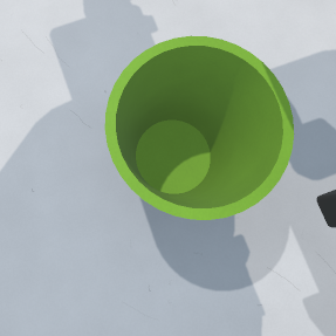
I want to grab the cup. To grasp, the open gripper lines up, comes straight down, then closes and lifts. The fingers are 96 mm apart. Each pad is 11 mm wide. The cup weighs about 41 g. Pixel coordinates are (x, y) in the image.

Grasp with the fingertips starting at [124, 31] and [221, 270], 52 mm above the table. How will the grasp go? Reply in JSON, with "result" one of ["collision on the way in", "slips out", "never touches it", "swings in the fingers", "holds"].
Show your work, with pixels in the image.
Way in: clear.
The fingers overlap it by 22 mm from their tips.
Width at the pads: 59 mm
Once gripped, the pads press on it about 10° from head-on.
Weight: about 41 g
Center of mass: [182, 144], 7 mm horizontally from the middle of where it's gripped
The pads can hold that.
Answer: {"result": "holds"}
